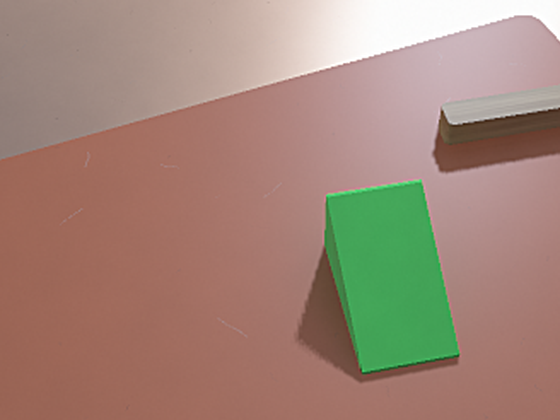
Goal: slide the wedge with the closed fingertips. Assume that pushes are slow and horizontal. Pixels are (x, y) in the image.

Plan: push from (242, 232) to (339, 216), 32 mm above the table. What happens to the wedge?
It slides, and turns clockwise by about 20° (seen from above).
